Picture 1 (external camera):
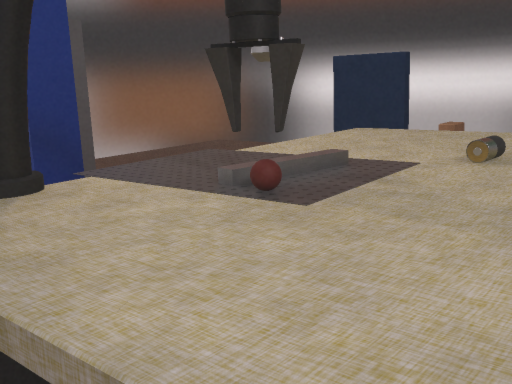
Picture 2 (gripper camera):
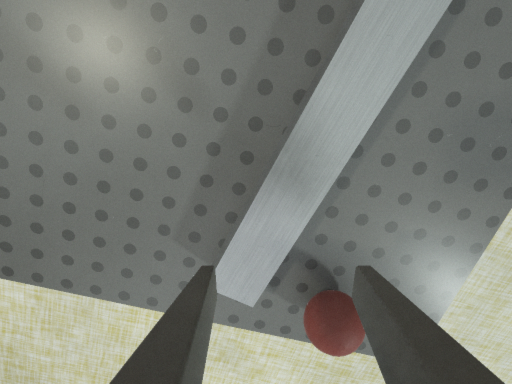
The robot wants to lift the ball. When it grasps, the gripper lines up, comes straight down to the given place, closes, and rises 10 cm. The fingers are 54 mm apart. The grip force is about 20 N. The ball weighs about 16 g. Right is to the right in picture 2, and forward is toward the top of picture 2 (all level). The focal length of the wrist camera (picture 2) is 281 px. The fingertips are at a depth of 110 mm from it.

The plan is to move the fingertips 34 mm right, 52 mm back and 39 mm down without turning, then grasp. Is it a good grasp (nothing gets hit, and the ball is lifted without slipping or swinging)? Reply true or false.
true

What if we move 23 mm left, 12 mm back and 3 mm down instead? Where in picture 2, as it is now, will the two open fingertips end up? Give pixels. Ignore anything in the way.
[162, 300] and [291, 300]

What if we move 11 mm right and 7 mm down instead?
[245, 270] and [375, 270]

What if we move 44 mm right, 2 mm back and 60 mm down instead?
[304, 220] and [395, 220]

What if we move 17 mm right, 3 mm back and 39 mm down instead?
[258, 239] and [361, 239]
